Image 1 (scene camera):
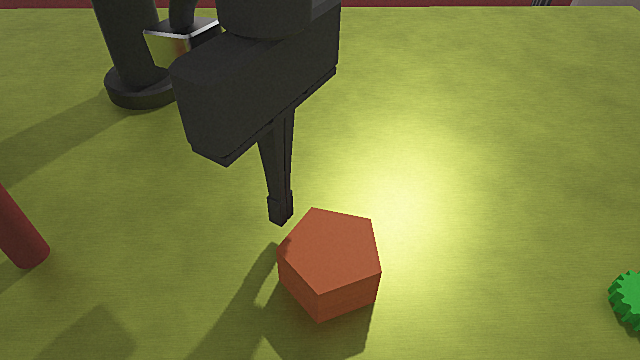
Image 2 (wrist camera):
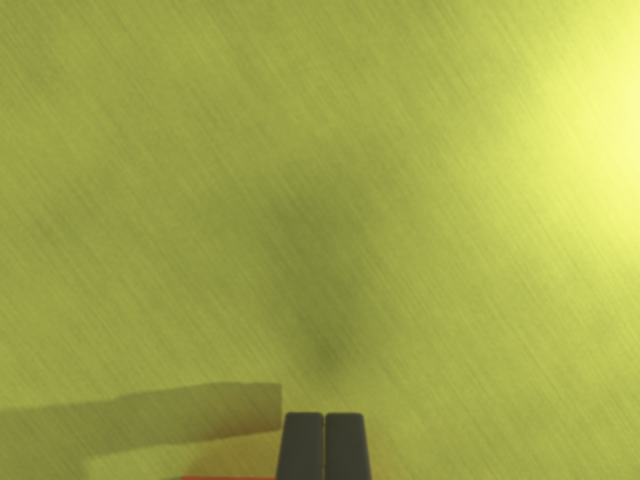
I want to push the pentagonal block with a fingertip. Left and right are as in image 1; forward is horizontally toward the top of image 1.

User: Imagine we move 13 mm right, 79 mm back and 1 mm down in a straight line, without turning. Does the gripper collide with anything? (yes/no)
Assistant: yes
